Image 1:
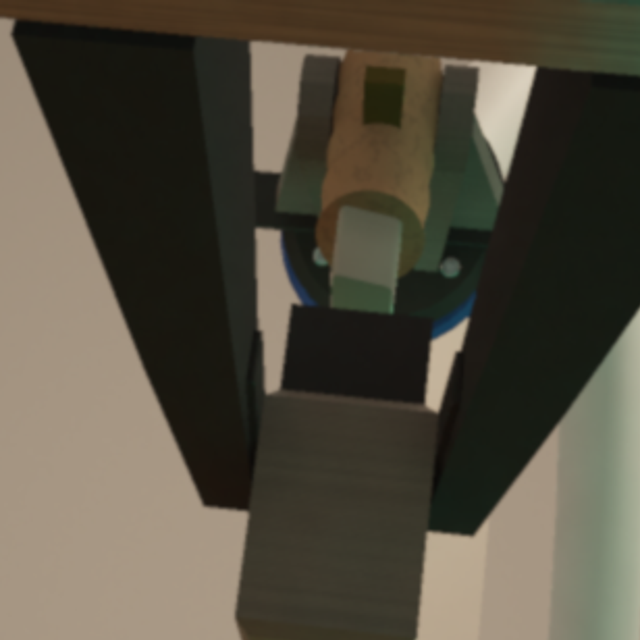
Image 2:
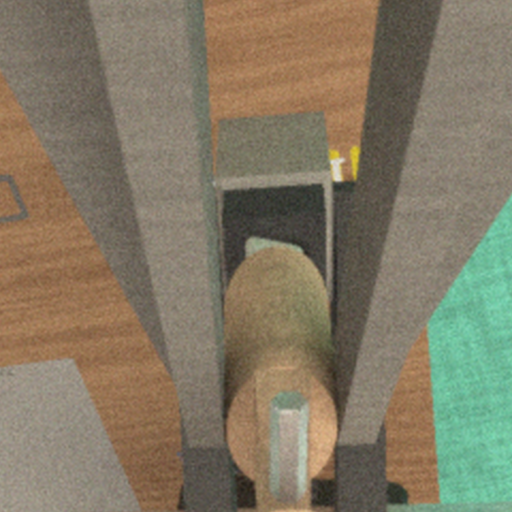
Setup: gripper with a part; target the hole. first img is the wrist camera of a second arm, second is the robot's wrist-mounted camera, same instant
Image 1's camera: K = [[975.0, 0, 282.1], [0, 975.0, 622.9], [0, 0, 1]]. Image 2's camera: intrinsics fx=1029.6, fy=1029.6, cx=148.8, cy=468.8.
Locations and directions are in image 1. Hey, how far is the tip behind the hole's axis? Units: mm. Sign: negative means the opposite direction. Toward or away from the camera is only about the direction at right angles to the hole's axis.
+7.4

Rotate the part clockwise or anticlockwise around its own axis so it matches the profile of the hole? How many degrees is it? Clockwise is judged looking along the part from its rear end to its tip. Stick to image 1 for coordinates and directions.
2° anticlockwise

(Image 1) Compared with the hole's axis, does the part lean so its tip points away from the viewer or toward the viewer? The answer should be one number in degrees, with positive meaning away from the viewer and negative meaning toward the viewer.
+1
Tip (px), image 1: [361, 305]
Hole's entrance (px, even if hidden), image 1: [356, 357]
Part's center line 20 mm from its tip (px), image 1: [377, 181]
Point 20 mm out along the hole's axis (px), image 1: [372, 224]
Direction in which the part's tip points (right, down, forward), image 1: [-0.14, 0.97, -0.19]
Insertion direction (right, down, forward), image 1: [-0.12, 0.97, -0.21]
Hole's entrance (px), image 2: [276, 278]
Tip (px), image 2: [274, 276]
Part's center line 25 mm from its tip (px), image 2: [278, 368]
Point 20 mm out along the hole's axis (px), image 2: [277, 342]
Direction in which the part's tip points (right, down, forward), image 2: [0.06, -0.66, 0.75]
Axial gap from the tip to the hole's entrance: 12.1 mm
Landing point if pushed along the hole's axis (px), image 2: [273, 240]
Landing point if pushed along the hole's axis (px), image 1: [352, 382]

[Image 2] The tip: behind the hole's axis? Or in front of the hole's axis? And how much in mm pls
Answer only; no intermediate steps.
7.4 mm in front
